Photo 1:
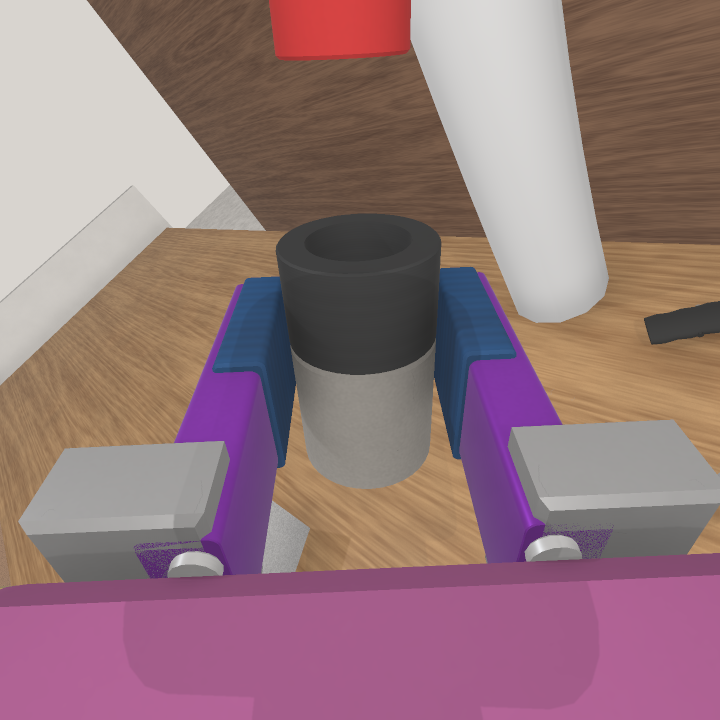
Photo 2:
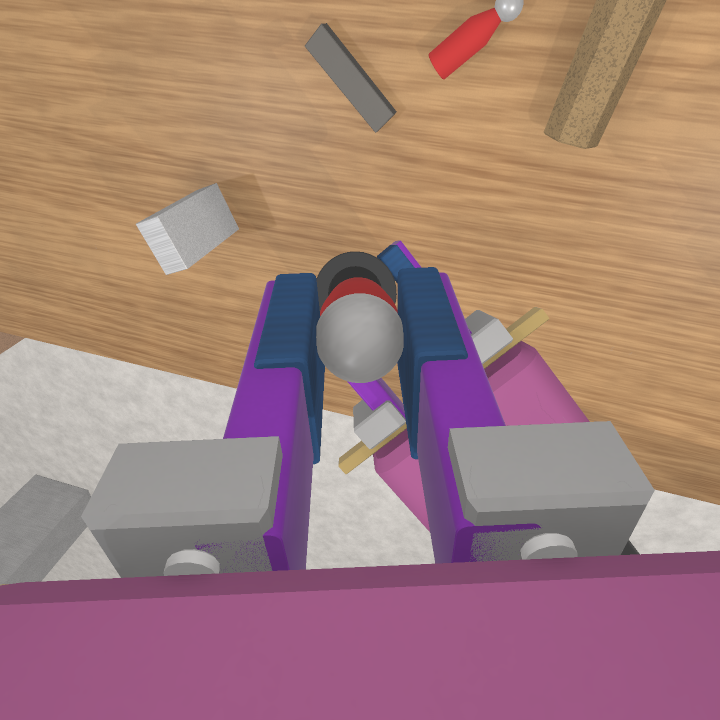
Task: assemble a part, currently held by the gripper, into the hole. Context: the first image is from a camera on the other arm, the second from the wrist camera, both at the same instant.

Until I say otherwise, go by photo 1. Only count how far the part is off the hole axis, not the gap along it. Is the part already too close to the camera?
Yes

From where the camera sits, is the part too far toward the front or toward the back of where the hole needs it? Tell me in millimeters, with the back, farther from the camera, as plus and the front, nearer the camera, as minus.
-3 mm

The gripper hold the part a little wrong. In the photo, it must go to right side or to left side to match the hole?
Right side

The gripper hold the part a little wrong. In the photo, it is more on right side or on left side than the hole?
Left side
